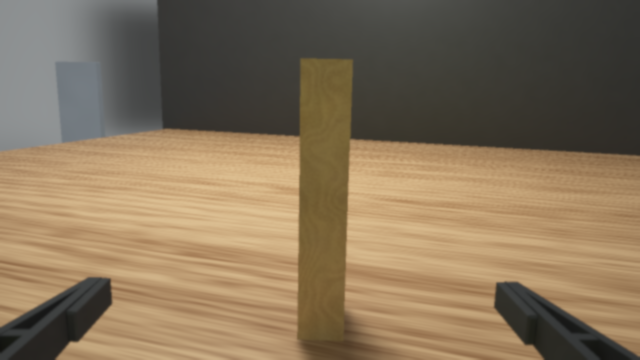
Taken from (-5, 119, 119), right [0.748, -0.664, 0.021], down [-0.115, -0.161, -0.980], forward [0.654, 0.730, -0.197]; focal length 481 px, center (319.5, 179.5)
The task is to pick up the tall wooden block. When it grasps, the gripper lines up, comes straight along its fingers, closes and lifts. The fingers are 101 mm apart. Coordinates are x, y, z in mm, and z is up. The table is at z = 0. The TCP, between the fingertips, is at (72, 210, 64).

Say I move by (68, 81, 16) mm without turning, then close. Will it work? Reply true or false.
true

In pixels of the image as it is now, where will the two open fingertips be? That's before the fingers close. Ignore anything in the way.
(198, 163) and (412, 167)

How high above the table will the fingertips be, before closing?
81 mm

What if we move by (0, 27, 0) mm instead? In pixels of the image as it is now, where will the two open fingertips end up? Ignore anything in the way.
(80, 260) and (412, 264)

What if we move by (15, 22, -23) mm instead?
(140, 324) and (449, 326)

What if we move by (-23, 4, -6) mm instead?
(8, 333) and (428, 336)

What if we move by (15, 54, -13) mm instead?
(105, 263) and (377, 266)

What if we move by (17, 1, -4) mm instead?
(173, 287) and (520, 290)

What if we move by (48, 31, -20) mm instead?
(215, 280) and (477, 282)
